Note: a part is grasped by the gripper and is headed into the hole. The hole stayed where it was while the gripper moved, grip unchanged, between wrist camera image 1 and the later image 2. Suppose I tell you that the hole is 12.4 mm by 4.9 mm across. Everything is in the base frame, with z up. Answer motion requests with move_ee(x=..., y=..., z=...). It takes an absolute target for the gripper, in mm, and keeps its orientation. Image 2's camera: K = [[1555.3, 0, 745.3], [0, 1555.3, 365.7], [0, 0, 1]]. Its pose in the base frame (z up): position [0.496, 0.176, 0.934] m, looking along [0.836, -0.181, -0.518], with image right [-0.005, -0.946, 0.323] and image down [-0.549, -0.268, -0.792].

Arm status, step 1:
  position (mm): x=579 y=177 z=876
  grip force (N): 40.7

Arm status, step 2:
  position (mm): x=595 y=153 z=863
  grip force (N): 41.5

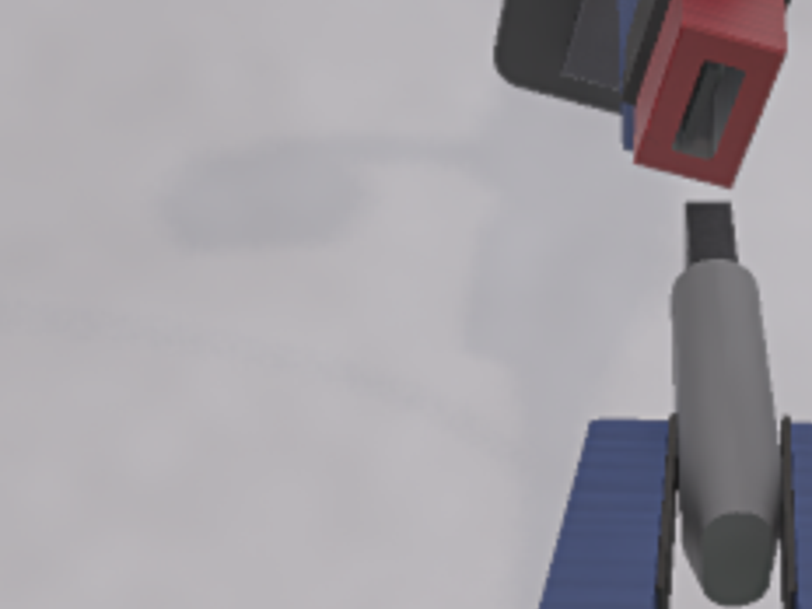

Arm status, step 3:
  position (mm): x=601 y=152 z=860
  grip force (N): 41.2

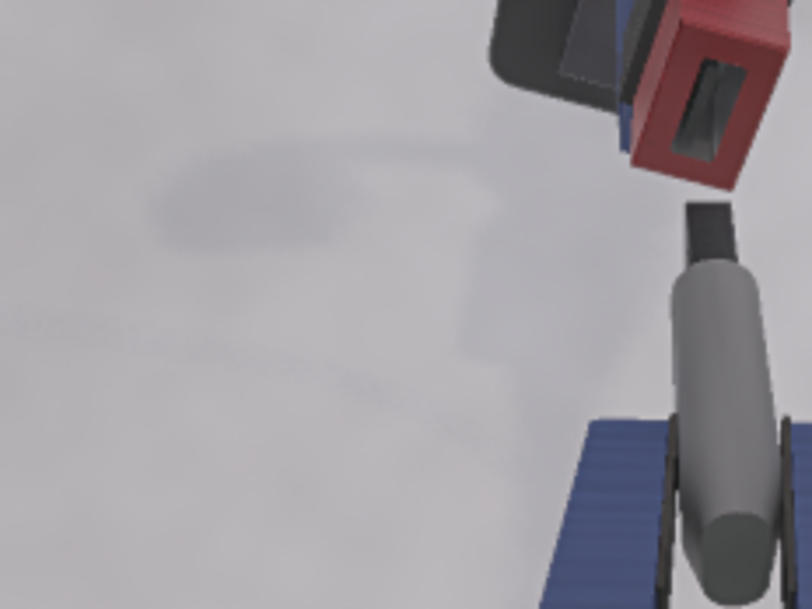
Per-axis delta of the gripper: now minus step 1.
x=22 y=-25 z=-16
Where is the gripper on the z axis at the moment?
860 mm
